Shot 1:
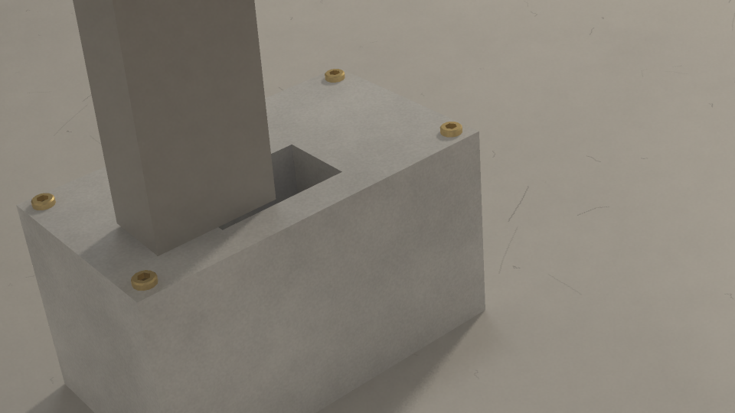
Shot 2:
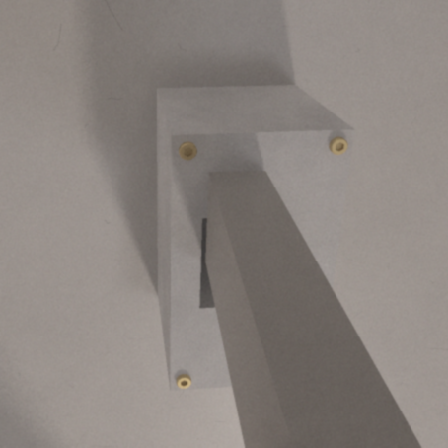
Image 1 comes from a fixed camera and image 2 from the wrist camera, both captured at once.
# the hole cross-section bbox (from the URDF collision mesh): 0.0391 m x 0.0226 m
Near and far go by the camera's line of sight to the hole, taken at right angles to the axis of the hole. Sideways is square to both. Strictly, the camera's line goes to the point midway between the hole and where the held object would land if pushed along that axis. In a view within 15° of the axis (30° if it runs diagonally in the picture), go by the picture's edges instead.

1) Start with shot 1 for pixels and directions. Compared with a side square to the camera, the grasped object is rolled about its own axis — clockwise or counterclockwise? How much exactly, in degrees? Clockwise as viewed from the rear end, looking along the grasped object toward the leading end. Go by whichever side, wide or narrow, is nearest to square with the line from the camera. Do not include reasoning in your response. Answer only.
29° counterclockwise

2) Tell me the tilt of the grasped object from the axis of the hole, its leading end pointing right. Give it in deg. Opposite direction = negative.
-1

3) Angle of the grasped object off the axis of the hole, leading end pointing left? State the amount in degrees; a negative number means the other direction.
1

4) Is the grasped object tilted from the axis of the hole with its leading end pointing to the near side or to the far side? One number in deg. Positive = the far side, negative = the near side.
2

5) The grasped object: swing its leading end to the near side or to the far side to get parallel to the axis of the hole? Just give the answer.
Near side

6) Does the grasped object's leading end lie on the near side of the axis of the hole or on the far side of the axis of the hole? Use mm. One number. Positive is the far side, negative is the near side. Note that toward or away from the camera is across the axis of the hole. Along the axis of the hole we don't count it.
-9.4

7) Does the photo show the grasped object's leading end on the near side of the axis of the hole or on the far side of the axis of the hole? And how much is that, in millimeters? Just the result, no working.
9.4 mm to the near side

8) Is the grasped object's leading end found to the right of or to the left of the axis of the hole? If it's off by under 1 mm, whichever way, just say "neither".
Left
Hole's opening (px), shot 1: (259, 184)
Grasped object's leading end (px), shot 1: (197, 211)
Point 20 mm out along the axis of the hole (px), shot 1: (249, 118)
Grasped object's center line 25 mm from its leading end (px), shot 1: (184, 127)
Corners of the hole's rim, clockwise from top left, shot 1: (174, 198), (291, 144), (342, 171), (222, 230)
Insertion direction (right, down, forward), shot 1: [0.08, 0.85, 0.52]
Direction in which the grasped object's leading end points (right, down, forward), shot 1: [0.05, 0.83, 0.56]
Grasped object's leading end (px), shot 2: (234, 217)
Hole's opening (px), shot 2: (230, 263)
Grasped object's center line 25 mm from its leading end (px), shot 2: (248, 256)
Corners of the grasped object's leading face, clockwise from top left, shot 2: (208, 171), (265, 170), (258, 260), (205, 261)
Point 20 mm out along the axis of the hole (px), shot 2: (243, 296)
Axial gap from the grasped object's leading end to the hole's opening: 0.6 mm
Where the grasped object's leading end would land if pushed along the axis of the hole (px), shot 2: (234, 216)
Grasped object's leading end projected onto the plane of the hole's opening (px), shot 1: (197, 213)

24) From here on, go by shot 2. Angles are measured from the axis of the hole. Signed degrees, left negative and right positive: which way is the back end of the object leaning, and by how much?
-3°

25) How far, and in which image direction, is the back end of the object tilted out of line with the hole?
3° to the left
